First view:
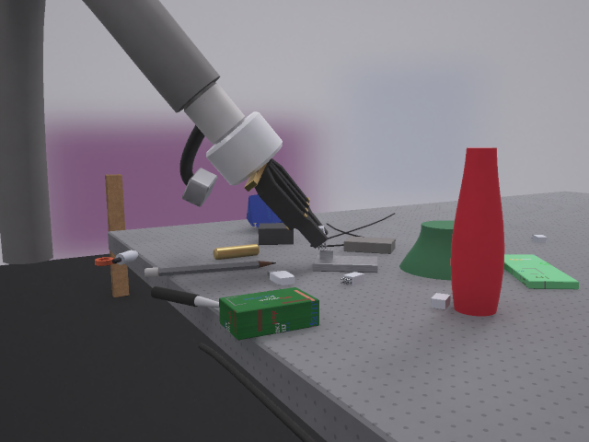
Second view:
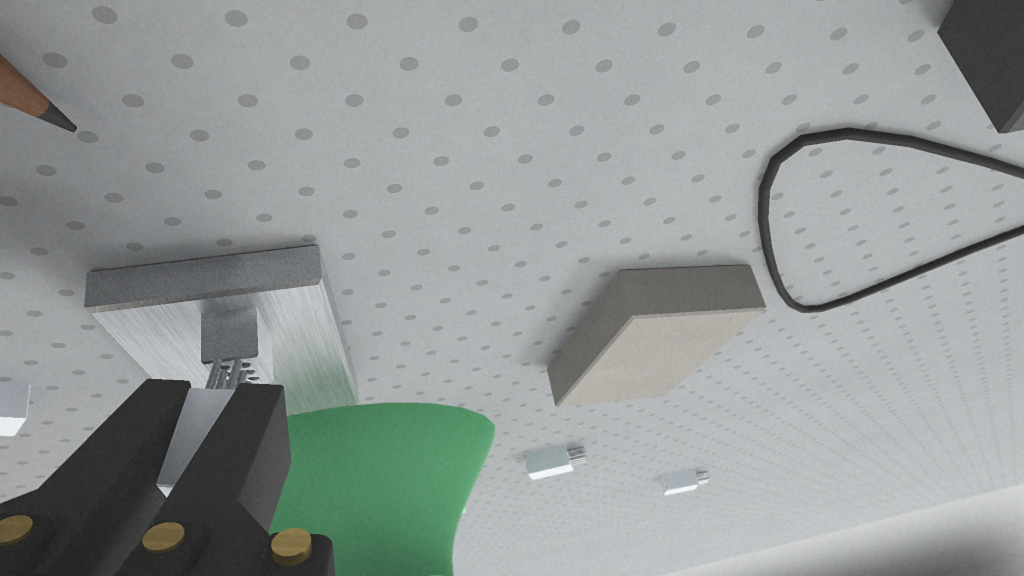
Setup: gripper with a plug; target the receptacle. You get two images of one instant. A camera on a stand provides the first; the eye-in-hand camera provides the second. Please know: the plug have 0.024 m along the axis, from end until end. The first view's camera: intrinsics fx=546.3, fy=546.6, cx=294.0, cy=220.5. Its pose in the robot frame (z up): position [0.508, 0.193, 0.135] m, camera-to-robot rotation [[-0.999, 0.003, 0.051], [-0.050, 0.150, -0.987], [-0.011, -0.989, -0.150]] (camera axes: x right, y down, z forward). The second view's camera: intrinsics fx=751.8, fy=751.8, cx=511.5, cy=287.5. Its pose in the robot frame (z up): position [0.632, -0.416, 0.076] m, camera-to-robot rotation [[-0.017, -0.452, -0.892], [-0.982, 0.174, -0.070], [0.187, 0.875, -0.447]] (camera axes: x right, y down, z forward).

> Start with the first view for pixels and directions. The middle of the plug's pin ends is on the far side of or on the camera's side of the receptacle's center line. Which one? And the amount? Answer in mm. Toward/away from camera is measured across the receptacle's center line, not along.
0.5 mm to the far side
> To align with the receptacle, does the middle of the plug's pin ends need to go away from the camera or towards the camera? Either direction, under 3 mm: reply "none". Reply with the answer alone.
none
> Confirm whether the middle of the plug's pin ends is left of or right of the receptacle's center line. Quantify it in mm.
4.4 mm left
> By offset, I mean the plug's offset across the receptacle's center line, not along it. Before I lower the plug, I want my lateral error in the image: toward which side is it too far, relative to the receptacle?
The left.
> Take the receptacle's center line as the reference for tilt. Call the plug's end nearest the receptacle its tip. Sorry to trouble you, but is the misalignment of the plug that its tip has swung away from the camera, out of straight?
Yes
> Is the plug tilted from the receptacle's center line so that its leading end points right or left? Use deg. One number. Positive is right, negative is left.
11.3
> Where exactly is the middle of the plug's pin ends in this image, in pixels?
[322, 248]
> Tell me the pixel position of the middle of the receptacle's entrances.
[326, 249]
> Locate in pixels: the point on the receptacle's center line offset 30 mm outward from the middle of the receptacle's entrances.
[326, 221]
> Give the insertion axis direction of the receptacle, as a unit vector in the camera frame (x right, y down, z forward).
[0.01, 0.99, 0.15]
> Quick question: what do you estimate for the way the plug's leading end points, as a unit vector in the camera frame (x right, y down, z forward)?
[0.22, 0.91, 0.35]
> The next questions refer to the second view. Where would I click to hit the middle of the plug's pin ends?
[233, 371]
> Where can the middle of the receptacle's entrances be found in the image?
[239, 373]
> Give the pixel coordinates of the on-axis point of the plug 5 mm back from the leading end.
[226, 396]
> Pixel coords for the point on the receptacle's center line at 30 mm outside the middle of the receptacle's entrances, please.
[243, 542]
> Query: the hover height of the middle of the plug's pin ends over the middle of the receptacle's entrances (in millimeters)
1.4
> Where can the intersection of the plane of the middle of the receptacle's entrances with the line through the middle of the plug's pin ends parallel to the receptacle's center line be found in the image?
[233, 364]
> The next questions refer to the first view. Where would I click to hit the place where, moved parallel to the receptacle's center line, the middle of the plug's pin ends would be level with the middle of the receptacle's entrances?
[322, 249]
